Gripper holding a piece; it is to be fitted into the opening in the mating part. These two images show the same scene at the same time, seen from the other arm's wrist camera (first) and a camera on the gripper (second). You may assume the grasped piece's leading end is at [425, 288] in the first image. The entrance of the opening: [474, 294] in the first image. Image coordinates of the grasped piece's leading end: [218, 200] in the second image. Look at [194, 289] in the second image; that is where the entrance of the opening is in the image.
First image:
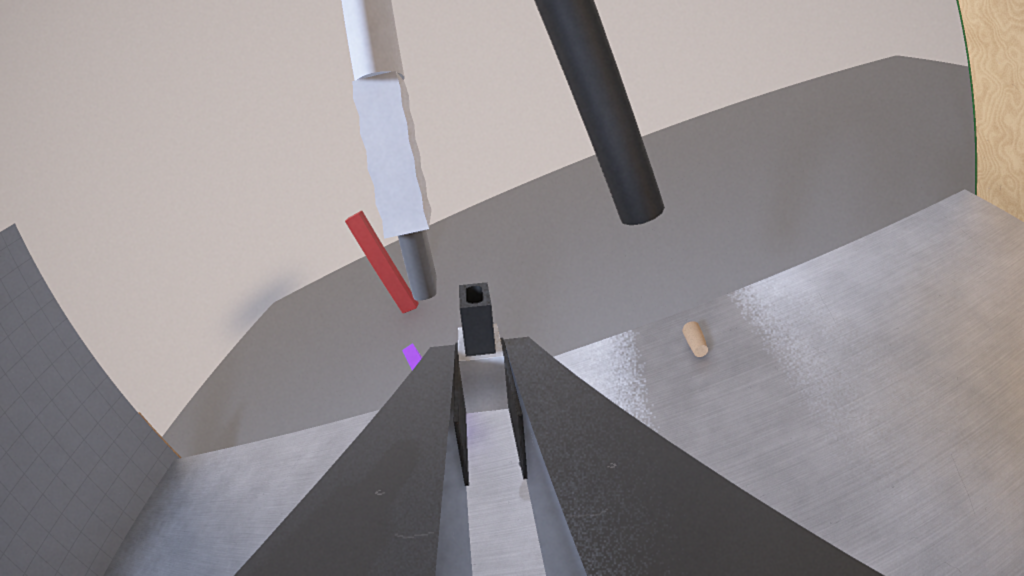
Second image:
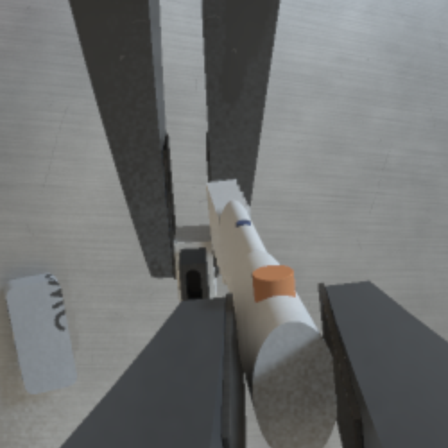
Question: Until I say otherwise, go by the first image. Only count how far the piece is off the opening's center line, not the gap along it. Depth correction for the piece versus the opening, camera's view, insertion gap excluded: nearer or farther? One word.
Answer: farther
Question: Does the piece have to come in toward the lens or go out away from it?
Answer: out
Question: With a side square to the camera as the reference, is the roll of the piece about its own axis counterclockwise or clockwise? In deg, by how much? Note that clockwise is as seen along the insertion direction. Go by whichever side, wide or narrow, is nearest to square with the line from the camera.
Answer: clockwise, 7 deg
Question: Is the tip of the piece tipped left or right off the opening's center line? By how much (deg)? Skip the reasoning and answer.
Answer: right, 6 deg
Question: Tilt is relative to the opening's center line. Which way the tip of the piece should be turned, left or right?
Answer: It should be turned to the left.
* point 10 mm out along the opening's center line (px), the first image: [469, 250]
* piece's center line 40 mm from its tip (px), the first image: [372, 30]
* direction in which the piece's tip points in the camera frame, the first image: [0.16, 0.91, 0.37]
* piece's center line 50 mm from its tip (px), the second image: [251, 285]
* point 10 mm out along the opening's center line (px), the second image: [193, 305]
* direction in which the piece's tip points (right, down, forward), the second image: [-0.23, -0.26, 0.94]
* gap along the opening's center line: 12.2 mm
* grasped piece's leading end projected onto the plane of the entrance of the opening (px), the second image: [218, 186]
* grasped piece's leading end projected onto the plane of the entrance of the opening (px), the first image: [436, 355]
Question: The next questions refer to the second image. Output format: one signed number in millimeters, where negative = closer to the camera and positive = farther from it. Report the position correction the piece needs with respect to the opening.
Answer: 25.8
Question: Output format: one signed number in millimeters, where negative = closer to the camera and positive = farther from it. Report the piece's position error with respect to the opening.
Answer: -25.8
